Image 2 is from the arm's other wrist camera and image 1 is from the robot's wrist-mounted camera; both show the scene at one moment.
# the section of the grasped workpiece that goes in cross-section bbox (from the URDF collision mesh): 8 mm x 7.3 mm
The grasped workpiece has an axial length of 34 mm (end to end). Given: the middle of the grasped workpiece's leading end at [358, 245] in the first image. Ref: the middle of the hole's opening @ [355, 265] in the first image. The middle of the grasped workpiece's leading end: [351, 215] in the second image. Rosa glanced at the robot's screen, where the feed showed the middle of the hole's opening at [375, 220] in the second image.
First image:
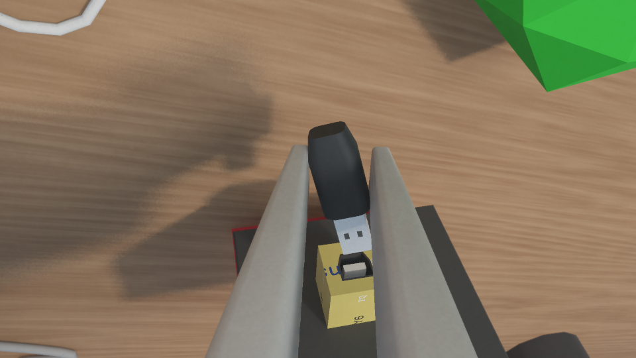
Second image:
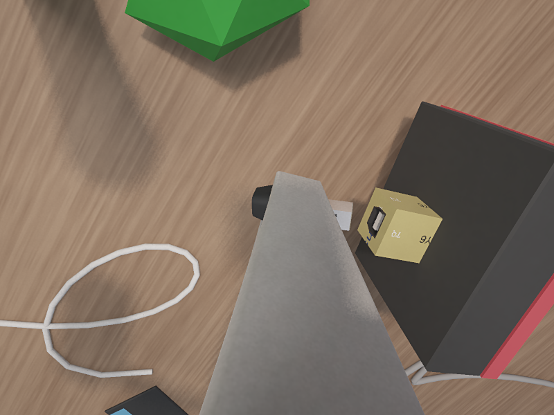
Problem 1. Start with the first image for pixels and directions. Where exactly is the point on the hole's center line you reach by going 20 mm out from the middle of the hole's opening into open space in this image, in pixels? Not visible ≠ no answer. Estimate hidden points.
[362, 219]

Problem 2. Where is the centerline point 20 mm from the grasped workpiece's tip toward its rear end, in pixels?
[340, 181]

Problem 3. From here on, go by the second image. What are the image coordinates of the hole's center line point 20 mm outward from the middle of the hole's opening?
[322, 209]

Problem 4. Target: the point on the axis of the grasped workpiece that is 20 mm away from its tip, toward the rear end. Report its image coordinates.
[294, 207]

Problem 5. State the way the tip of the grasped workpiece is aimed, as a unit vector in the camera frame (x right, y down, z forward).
[0.97, 0.14, -0.19]

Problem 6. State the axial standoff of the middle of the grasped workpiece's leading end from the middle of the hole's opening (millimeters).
9.2

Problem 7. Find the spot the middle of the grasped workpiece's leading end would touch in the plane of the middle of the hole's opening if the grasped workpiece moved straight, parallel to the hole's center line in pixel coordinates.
[375, 220]

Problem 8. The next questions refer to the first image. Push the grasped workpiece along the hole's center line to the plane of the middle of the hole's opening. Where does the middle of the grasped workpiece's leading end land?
[355, 264]

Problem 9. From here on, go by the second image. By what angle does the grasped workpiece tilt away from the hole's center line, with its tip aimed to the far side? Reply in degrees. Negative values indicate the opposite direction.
-25.6

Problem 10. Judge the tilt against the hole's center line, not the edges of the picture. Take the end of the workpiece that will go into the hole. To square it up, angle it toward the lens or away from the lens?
Away from the lens

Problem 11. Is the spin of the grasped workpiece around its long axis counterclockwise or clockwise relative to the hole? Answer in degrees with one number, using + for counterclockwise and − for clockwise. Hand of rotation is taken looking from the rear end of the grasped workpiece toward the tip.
-14.0

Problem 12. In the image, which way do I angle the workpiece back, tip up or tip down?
Tip down

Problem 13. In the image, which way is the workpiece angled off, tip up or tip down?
Tip up

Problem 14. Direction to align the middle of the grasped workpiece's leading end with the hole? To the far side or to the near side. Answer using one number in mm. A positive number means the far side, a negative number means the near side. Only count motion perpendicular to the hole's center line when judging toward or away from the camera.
-0.1

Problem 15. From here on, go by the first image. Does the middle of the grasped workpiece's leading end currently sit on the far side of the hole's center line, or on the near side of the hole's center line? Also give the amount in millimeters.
0.2 mm to the far side
